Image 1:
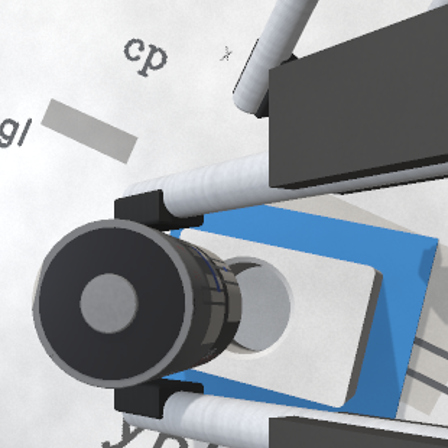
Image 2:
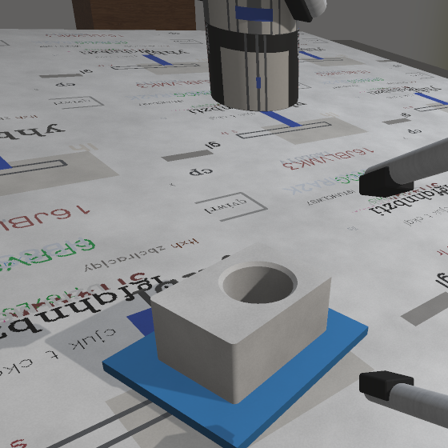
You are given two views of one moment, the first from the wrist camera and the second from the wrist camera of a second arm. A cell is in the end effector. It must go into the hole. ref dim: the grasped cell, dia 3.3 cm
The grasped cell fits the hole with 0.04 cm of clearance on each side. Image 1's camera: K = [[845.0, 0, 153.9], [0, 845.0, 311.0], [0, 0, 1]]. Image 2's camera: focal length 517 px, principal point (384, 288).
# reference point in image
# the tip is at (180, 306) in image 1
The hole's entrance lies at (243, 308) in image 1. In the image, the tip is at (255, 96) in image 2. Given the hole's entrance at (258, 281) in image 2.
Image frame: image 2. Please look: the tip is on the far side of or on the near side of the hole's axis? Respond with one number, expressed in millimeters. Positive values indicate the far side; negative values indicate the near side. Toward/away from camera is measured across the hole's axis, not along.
-4.1
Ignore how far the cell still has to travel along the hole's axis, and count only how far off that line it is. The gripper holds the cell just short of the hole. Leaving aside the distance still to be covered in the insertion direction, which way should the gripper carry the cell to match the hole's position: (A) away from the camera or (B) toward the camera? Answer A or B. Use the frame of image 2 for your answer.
A
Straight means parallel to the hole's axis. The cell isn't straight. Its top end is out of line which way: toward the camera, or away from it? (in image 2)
toward
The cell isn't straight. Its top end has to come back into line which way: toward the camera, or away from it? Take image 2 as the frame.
away
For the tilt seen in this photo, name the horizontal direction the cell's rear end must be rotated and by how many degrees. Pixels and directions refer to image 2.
Right, 2°
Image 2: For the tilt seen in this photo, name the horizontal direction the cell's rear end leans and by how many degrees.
Left, 2°
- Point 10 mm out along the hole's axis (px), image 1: (236, 308)
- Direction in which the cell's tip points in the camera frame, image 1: [0.25, 0.00, 0.97]
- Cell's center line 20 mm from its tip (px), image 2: (253, 41)
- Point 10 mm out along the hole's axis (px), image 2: (258, 263)
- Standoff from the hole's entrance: 89.0 mm
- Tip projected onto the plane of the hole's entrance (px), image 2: (254, 285)
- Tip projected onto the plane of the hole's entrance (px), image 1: (255, 307)
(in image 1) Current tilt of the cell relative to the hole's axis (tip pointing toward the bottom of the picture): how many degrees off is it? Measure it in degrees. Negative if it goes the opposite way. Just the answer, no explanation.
0
